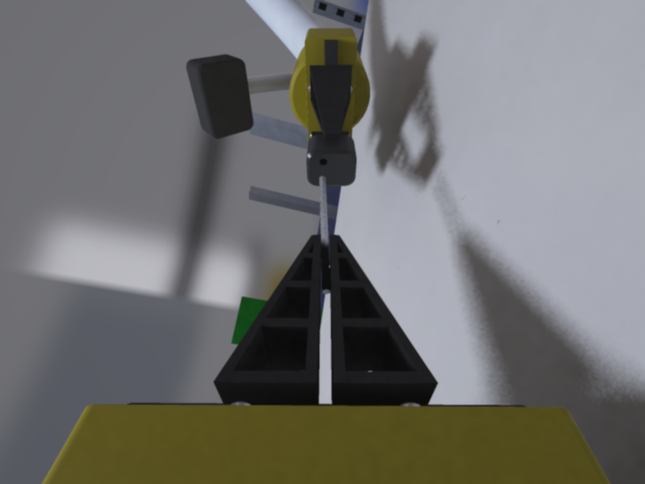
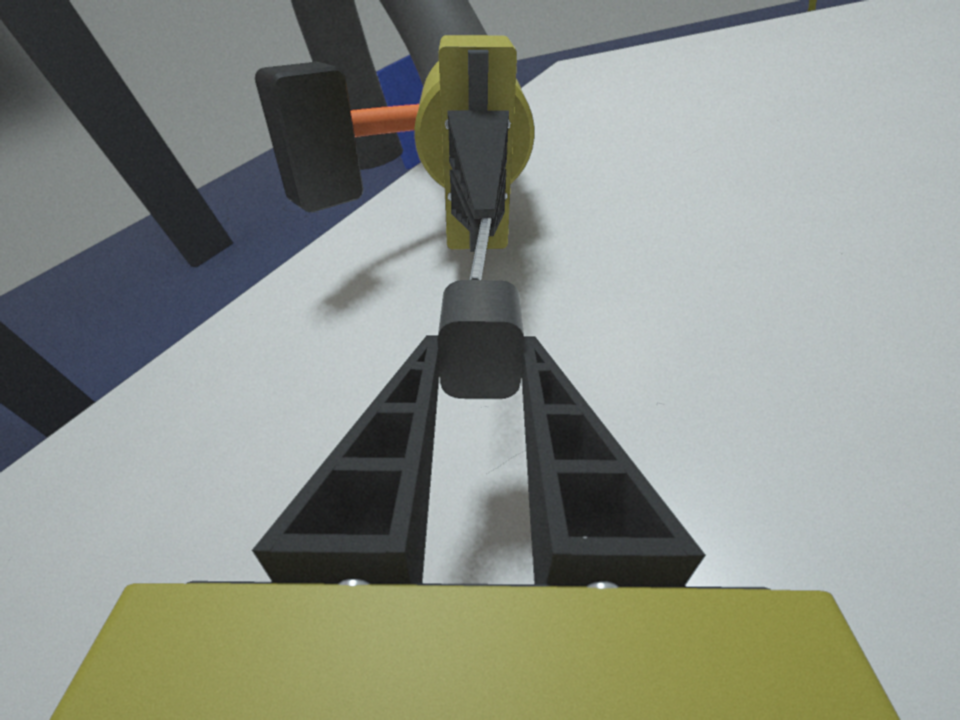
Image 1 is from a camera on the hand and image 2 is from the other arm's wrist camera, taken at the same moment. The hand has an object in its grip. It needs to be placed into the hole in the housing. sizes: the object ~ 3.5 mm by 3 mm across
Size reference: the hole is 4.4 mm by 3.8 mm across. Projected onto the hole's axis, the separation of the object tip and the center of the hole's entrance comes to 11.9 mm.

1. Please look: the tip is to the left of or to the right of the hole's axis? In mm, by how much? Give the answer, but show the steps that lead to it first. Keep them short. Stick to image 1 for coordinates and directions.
Tip at [322, 178], hole at [323, 162]
Gap along the axis ≈ 11.9 mm
Pushed straight in, it lands at [322, 166]
Its miss has a component of 0.7 px left
Scale that way ≈ 1.91 px/mm
Offset = 0.7 / 1.91 = 0.4 mm
Answer: Left, 0.4 mm

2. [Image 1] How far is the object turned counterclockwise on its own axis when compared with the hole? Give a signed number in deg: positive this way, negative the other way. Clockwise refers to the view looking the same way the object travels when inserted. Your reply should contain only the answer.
0

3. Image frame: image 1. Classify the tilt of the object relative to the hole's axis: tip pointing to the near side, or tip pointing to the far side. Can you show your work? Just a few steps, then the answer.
Tip at [322, 178]
50 mm back along its center line: [325, 253]
If it were straight, that would be at [321, 246]
The difference has a component of 7.1 px to the far side
At about 1.9 px/mm, that's 7.1 / 1.9 = 3.7 mm
Its back end leans asin(3.7 / 50) = 4° that way, so its tip points to the near side
Answer: Near side

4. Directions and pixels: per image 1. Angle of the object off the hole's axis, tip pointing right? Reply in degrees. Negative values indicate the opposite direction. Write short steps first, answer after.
Tip at [322, 178]
50 mm back along its center line: [325, 253]
If it were straight, that would be at [321, 246]
The difference has a component of 3.7 px right
At about 2.6 px/mm, that's 3.7 / 2.6 = 1.4 mm
Its back end leans asin(1.4 / 50) = 2° that way, so its tip points left
Answer: -2

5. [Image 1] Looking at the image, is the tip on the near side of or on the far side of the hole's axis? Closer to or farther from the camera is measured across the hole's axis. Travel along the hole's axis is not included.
Far side

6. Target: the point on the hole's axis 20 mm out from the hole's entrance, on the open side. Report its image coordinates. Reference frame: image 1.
[323, 182]

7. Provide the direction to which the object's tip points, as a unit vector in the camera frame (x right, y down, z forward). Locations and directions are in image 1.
[-0.02, -0.72, 0.69]

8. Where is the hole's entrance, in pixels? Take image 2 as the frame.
[464, 304]

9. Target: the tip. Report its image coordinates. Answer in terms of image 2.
[475, 281]

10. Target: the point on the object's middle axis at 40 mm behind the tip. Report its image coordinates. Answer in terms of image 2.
[484, 227]

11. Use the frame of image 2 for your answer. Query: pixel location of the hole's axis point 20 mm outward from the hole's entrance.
[466, 269]

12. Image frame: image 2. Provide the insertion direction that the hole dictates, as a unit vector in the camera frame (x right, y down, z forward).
[-0.01, 0.65, -0.76]

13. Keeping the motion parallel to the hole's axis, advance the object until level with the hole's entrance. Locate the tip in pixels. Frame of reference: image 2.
[474, 303]

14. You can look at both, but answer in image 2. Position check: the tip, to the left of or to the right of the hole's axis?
Right
